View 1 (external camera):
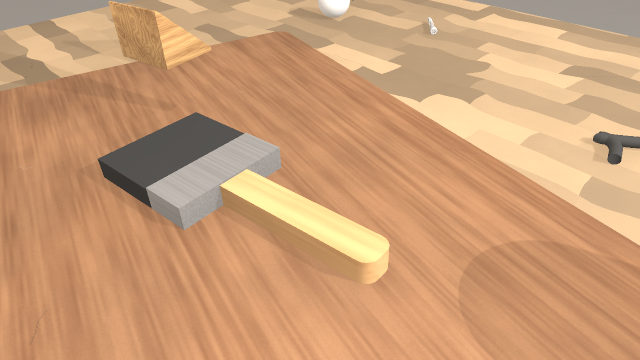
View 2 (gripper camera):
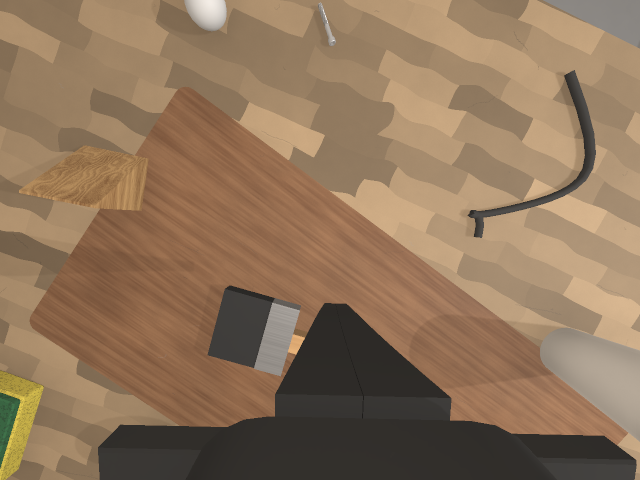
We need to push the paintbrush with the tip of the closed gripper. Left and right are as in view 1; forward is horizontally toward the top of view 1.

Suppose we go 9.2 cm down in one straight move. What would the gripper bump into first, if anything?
The table
